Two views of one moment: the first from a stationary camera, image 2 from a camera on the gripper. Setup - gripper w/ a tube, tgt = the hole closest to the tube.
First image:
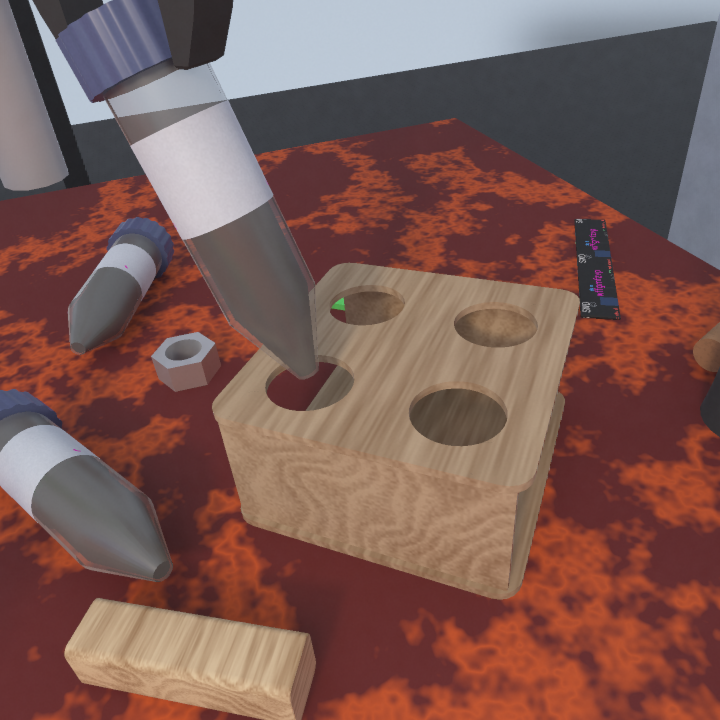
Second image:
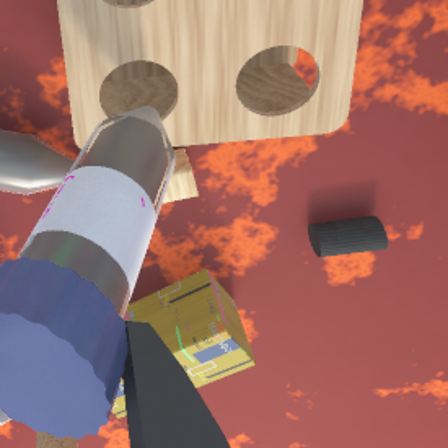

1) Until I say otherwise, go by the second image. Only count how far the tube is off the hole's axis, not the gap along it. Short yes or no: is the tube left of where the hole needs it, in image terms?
No
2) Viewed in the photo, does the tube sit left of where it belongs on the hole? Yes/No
No
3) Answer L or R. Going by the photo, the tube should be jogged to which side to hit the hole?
L
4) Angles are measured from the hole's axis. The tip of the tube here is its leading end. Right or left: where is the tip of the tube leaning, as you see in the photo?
right
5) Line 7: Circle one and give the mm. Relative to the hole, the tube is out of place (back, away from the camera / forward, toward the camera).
Back, away from the camera, 5 mm
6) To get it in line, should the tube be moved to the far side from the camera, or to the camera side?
To the camera side, 5 mm.
